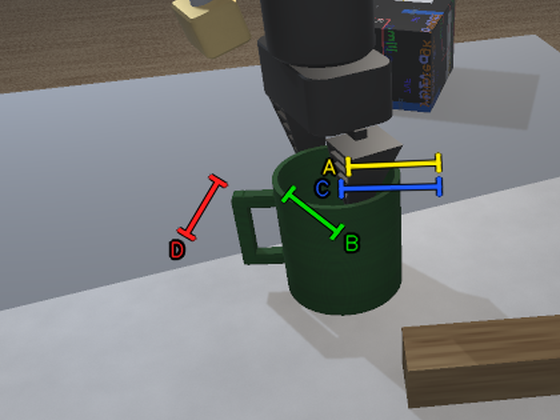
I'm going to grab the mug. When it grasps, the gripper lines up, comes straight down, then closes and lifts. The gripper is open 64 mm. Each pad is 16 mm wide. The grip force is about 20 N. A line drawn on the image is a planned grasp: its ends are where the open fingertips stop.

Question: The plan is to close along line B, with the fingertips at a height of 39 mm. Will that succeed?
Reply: Yes.
